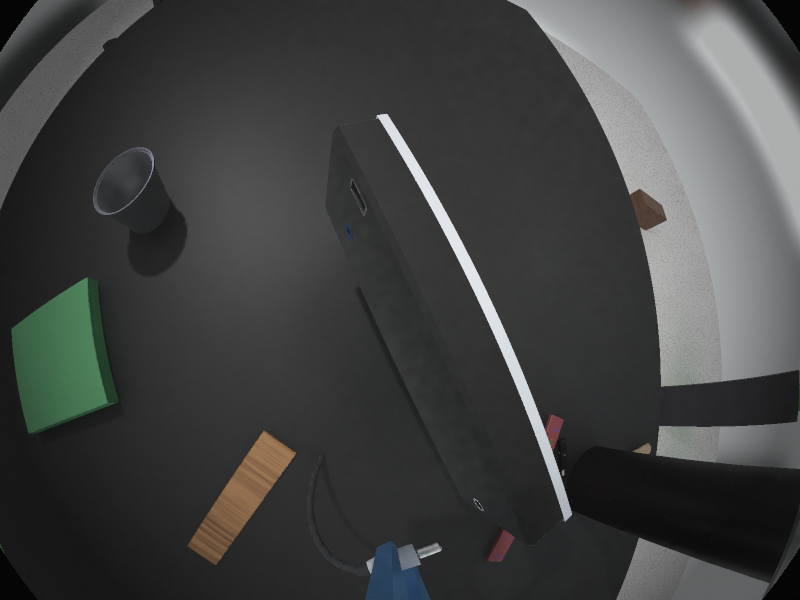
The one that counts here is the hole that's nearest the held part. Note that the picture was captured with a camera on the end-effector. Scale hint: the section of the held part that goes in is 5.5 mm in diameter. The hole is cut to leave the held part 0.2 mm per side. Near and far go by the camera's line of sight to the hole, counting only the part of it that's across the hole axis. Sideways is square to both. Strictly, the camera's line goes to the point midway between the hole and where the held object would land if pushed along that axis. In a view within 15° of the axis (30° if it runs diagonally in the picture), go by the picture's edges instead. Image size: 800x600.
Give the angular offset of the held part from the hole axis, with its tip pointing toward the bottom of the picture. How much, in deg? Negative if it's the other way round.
10
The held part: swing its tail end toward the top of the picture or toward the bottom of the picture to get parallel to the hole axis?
down
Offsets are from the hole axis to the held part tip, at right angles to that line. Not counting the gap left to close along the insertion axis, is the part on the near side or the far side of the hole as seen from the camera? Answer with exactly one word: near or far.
near
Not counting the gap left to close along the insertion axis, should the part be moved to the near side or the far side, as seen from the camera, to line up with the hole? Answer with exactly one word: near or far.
far
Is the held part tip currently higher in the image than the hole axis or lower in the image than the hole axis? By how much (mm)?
6.8 mm lower
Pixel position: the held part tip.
[440, 545]
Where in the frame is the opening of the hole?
[478, 504]
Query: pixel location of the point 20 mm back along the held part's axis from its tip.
[396, 560]
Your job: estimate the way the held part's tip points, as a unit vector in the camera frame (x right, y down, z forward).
[0.94, -0.26, 0.22]
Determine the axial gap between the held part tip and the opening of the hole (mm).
27.1
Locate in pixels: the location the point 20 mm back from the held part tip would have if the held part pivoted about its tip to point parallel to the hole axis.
[400, 566]
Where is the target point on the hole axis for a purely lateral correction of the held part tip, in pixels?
[431, 534]
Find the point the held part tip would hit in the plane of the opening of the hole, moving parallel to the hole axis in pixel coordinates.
[491, 511]
